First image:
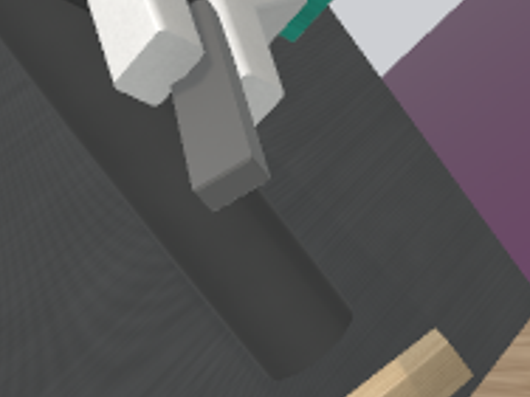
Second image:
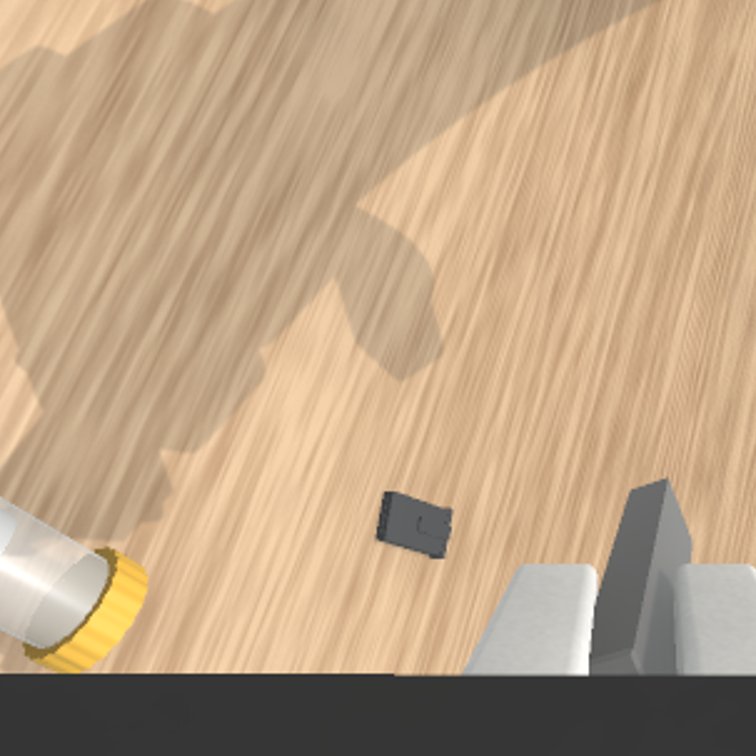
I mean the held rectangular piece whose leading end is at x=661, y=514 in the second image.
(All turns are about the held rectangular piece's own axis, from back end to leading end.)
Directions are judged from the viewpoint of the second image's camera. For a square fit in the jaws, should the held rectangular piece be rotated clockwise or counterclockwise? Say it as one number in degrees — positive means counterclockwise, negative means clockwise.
-21
